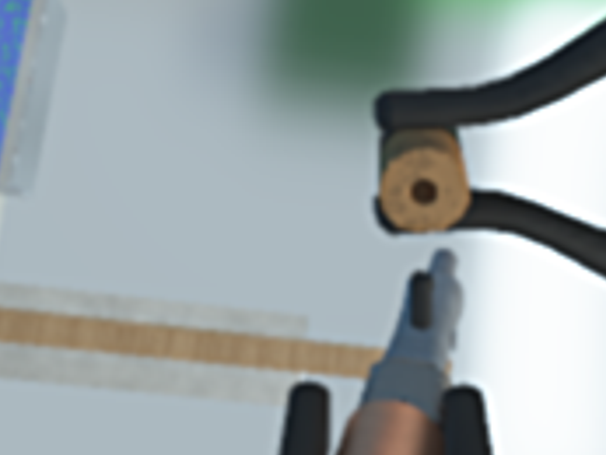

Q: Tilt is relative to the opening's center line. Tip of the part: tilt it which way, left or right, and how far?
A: 12° to the left
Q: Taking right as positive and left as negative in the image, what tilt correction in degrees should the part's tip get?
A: -12°
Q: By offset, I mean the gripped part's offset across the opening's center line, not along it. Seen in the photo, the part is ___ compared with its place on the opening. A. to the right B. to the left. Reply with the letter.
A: A
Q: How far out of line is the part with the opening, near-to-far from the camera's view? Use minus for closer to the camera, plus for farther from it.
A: +5.4 mm
